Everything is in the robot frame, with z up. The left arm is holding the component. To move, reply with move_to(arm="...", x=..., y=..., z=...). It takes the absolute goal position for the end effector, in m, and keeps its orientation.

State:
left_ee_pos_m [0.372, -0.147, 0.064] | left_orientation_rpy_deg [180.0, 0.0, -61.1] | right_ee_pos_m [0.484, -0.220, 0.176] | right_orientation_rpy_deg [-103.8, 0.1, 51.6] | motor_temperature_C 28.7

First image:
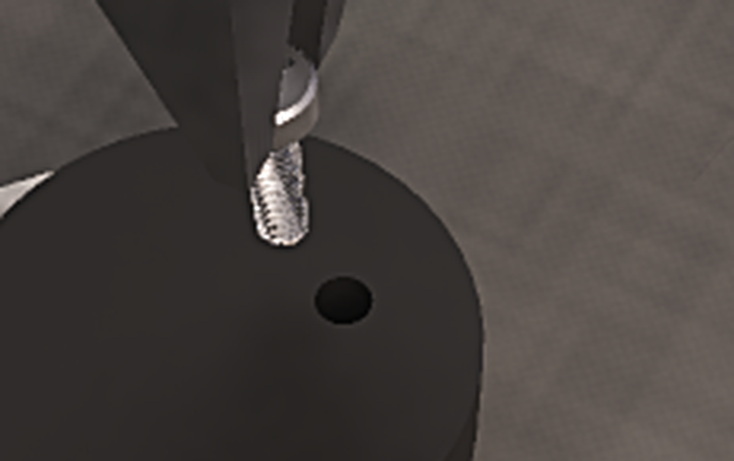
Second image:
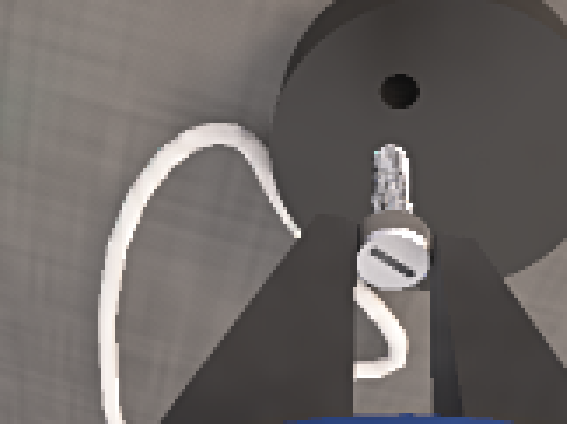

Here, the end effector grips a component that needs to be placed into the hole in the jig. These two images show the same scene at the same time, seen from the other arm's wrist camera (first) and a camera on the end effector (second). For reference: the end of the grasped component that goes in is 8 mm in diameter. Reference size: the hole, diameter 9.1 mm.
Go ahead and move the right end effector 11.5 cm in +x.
move_to(arm="right", x=0.599, y=-0.220, z=0.176)
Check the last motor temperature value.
28.7 C
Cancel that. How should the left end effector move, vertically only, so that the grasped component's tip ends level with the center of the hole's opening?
move_to(arm="left", x=0.372, y=-0.147, z=0.050)
